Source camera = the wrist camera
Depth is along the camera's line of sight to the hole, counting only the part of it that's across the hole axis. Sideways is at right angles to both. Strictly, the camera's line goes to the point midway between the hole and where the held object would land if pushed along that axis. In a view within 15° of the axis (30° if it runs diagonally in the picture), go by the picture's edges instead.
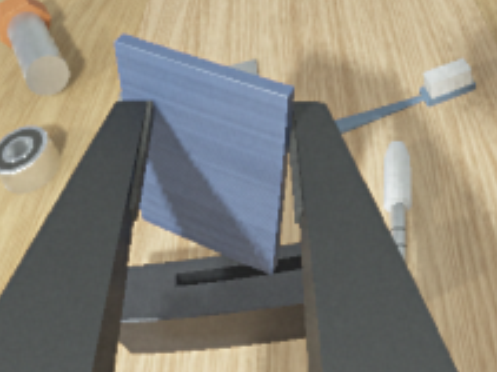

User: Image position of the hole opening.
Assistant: x=237, y=272
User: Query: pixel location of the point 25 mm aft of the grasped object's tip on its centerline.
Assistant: x=205, y=190
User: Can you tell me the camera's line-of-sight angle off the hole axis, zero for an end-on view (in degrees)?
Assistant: 35
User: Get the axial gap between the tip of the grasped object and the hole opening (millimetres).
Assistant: 32
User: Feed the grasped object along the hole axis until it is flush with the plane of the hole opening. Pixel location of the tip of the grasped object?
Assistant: x=237, y=292
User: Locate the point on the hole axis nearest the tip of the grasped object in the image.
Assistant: x=208, y=220
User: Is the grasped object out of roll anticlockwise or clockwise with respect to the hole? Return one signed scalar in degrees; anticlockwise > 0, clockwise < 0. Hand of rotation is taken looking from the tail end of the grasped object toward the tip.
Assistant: -26
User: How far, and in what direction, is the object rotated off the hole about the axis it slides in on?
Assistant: 26 degrees clockwise
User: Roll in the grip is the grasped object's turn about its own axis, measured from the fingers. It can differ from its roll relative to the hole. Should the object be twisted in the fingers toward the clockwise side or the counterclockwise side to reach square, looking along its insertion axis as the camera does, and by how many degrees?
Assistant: the counterclockwise side, 26 degrees
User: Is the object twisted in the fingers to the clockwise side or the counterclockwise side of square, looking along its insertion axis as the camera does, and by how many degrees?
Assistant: the clockwise side, 26 degrees
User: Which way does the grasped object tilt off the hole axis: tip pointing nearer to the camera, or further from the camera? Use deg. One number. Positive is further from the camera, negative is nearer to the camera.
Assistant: 7
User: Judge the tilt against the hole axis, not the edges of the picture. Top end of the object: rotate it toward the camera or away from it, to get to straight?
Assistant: Away
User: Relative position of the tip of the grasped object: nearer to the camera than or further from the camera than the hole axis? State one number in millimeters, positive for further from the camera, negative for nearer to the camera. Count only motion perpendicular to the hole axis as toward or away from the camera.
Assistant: -8
